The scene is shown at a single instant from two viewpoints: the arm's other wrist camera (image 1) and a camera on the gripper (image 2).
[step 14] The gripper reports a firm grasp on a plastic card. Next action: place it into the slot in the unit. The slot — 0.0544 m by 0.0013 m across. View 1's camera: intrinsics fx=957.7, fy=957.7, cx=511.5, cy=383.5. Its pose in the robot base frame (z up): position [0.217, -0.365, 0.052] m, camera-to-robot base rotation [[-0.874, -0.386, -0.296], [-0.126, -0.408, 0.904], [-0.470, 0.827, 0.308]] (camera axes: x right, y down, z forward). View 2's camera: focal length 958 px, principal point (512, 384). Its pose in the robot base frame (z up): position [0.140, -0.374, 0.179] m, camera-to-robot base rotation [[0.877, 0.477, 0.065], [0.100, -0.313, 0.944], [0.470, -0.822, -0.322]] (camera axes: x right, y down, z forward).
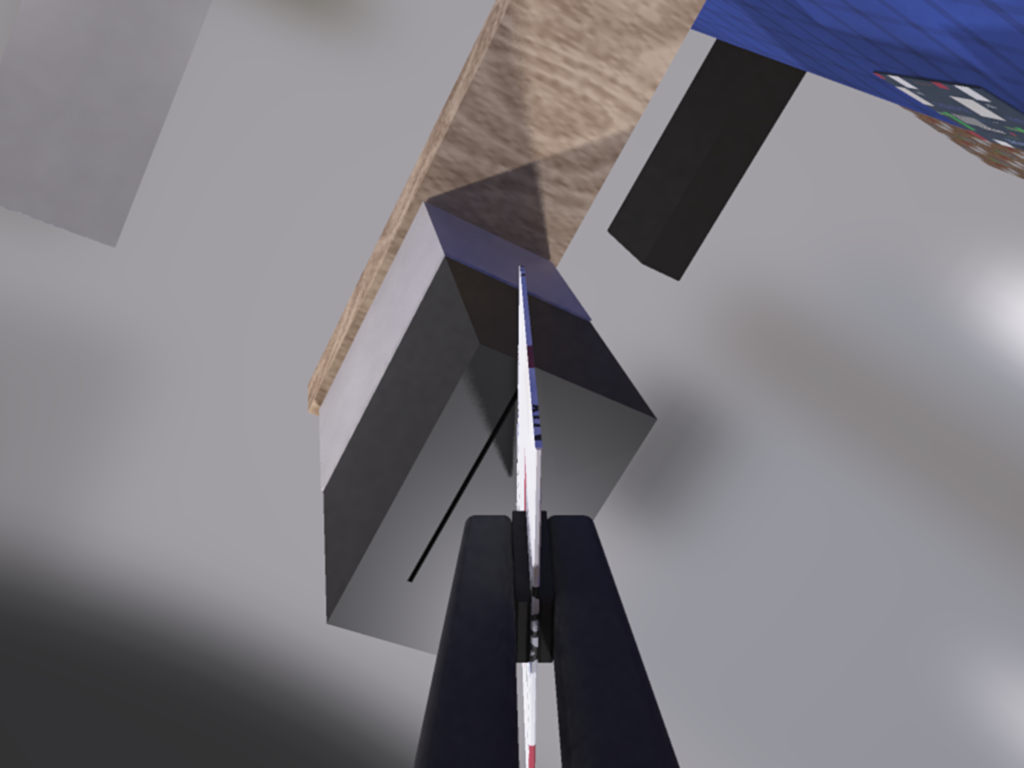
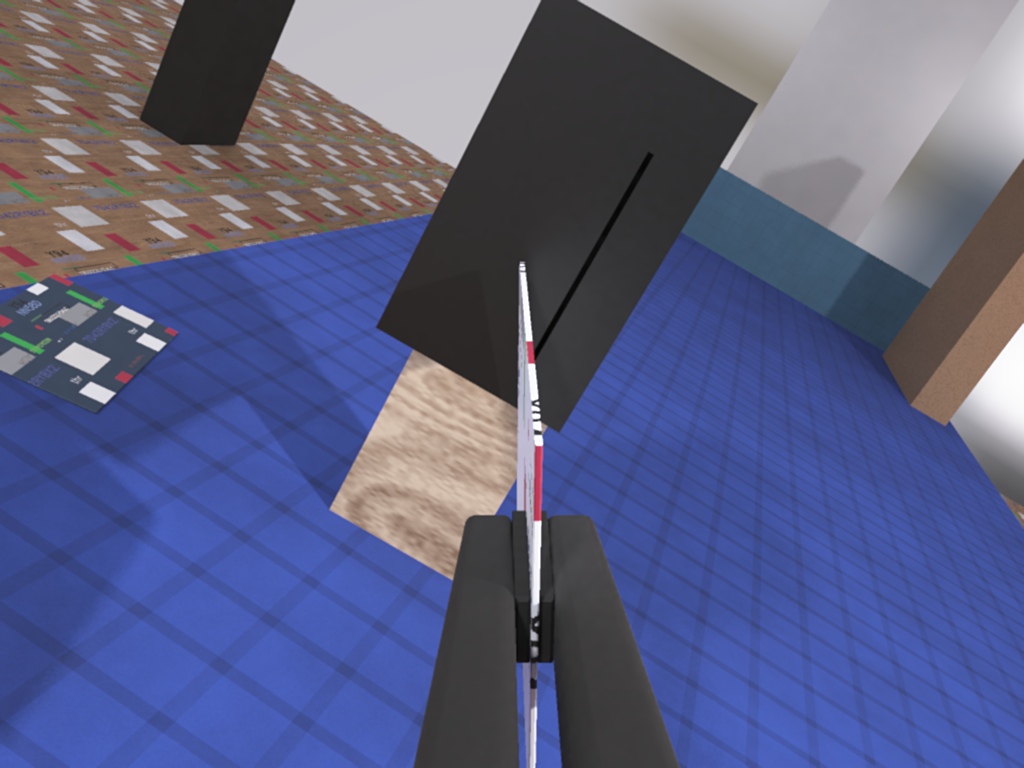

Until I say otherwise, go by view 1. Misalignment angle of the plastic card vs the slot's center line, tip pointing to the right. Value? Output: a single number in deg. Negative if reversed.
8

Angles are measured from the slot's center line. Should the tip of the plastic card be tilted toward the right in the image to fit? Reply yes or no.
no

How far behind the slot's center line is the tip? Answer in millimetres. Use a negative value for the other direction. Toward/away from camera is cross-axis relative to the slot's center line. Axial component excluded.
-19.9

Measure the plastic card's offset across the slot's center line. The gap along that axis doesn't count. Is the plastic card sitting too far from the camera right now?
No

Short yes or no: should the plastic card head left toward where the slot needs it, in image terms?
Yes

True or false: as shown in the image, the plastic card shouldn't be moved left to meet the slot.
False

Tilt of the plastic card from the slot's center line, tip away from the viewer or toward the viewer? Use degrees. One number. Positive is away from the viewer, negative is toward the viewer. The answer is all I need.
8

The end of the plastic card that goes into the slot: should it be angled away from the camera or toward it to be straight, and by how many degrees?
Toward the camera, 8°

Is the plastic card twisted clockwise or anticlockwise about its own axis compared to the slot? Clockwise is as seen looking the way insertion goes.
anticlockwise
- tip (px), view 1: (520, 390)
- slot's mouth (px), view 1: (463, 488)
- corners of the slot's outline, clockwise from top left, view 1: (516, 389), (521, 391), (413, 579), (408, 577)
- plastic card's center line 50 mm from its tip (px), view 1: (526, 504)
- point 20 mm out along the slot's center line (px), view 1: (477, 540)
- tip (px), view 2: (520, 387)
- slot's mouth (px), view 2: (582, 273)
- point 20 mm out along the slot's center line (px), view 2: (572, 291)
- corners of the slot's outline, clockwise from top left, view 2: (645, 156), (651, 159), (523, 380), (518, 377)
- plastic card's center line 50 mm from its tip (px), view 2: (526, 501)
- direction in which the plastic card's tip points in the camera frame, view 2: [-0.01, -0.36, 0.93]
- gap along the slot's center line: 2.4 mm
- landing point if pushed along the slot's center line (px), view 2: (522, 384)
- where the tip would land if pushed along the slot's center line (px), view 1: (518, 385)
